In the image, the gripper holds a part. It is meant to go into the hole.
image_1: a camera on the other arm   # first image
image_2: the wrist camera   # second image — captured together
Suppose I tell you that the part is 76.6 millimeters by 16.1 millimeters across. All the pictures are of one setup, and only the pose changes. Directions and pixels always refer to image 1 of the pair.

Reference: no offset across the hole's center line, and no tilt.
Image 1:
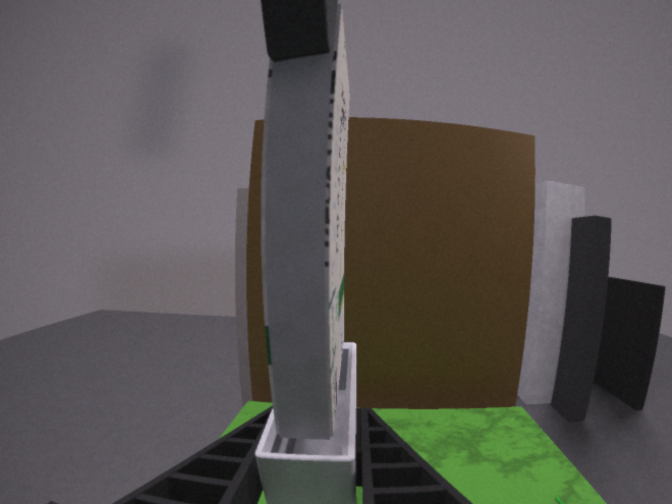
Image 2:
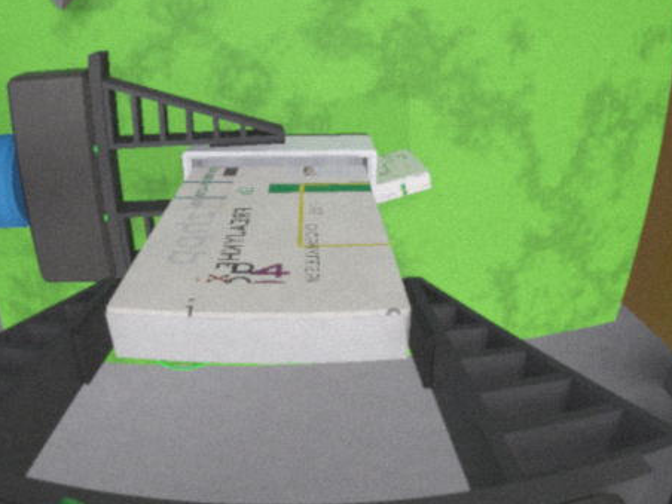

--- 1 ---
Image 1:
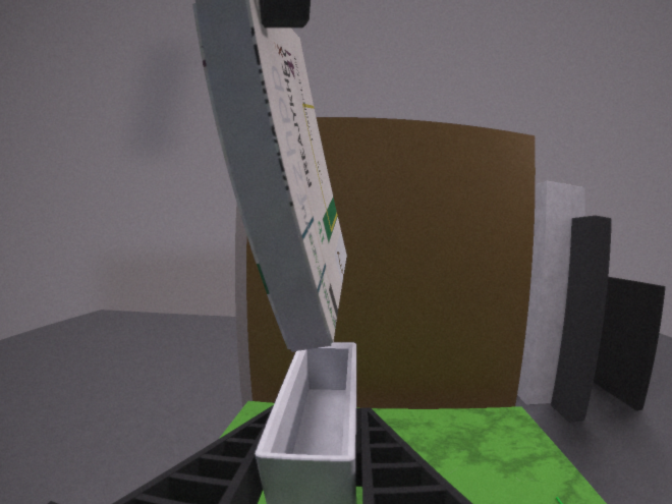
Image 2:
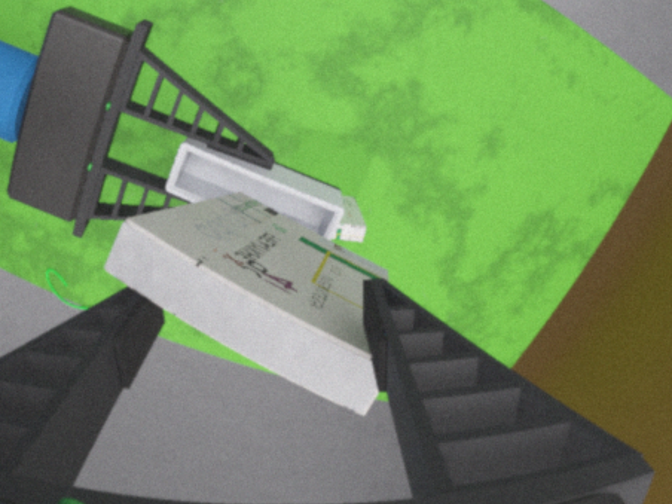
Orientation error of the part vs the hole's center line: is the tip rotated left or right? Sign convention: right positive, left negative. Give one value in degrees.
+14.2

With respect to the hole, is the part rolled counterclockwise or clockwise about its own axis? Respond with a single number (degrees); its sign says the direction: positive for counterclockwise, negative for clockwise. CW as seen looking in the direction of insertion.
-2.8

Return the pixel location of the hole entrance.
(318, 383)

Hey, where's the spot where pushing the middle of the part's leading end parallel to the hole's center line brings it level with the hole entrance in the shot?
(324, 354)

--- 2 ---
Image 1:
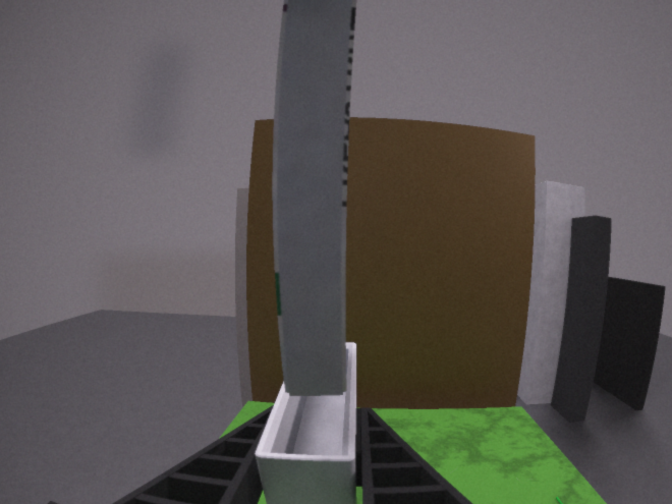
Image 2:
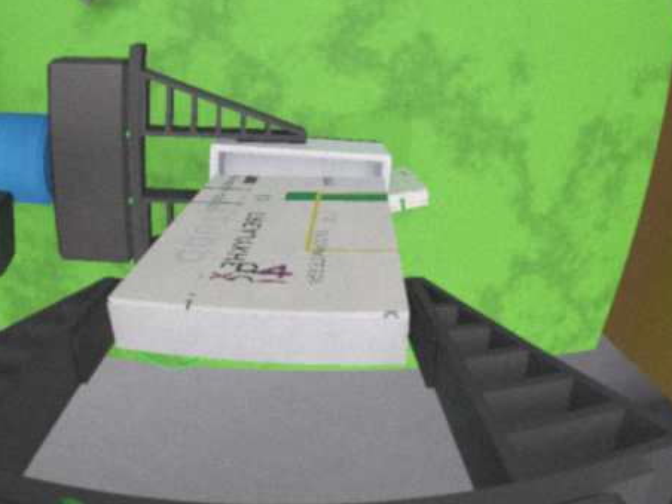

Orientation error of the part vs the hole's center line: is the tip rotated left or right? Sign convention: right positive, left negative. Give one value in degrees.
+0.6

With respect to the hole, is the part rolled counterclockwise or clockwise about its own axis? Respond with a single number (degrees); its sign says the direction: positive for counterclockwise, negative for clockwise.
+4.5

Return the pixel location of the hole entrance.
(318, 383)

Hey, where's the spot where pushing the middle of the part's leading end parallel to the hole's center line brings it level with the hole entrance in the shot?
(321, 383)

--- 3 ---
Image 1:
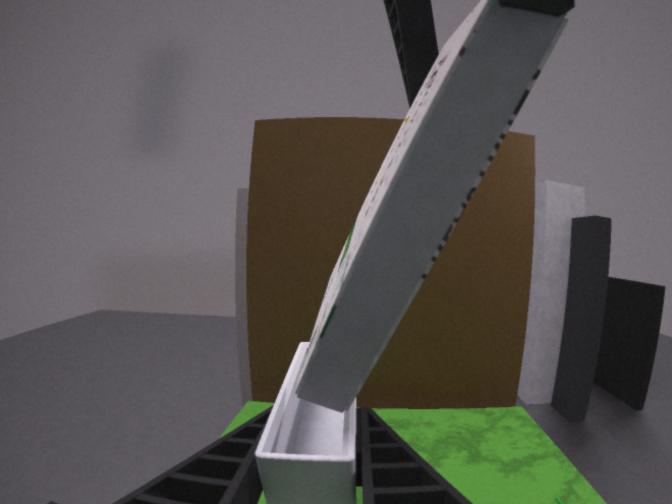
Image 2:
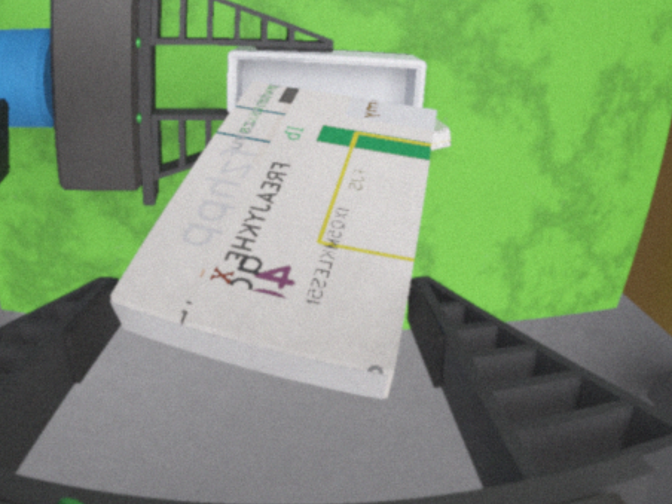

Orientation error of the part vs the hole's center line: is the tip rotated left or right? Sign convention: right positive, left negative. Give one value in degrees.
-20.7

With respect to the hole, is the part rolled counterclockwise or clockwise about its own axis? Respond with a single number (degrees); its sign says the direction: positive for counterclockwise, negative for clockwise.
-0.6

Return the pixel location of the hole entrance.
(318, 383)

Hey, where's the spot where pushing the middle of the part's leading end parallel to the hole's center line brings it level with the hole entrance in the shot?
(336, 377)

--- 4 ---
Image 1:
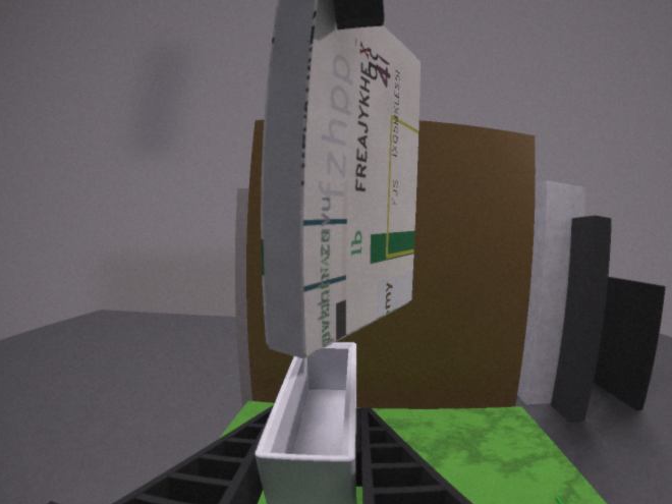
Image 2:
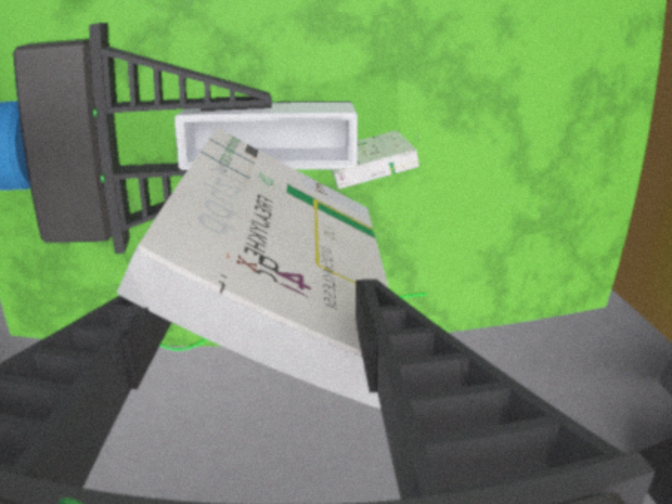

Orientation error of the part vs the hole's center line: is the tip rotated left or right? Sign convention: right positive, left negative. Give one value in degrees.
0.0

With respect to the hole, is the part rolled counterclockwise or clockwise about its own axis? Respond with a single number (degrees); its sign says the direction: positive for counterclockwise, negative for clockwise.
-30.6

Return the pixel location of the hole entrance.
(318, 383)

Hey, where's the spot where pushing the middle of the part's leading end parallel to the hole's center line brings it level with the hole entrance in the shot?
(353, 372)

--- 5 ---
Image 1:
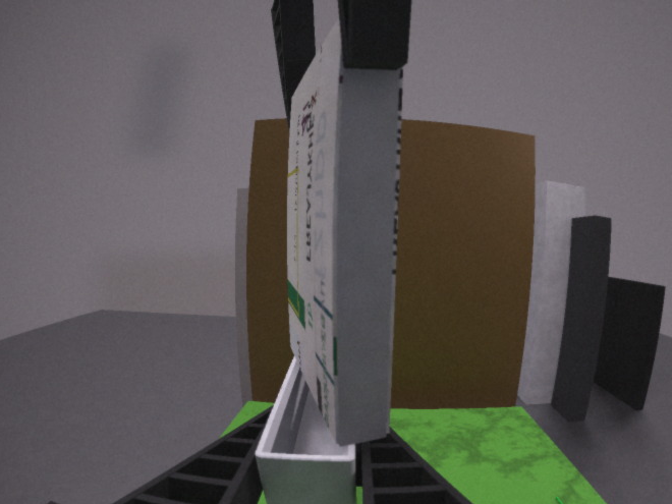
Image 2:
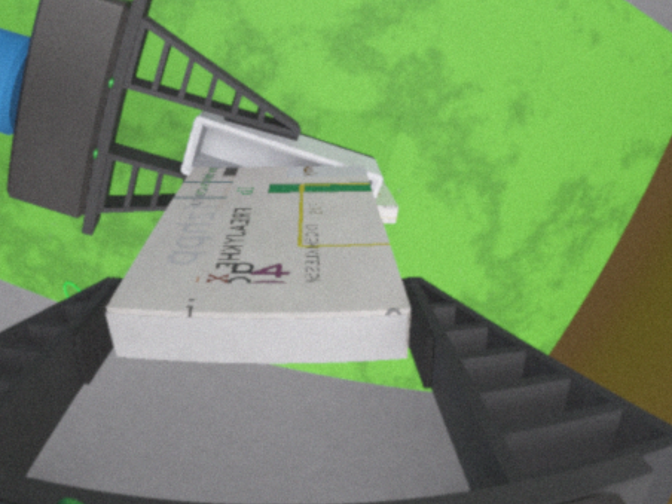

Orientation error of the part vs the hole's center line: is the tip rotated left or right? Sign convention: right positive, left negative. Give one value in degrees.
0.0

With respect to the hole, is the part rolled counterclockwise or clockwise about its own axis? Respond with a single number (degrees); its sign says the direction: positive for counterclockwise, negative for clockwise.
+19.5

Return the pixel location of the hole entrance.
(318, 383)

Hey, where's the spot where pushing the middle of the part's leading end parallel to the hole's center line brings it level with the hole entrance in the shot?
(328, 384)
